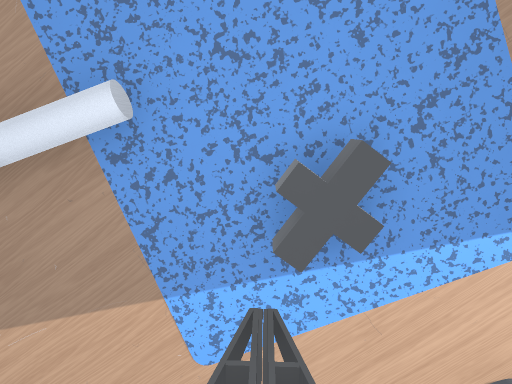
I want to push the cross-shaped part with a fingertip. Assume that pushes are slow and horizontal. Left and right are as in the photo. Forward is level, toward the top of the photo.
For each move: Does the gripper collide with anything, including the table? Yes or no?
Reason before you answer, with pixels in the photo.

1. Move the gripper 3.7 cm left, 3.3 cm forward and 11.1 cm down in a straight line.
Path of the gripper's tip: (263, 318) to (209, 182)
Height above the table: 13.5 cm to 2.4 cm
Nothing is in the way.
Answer: No
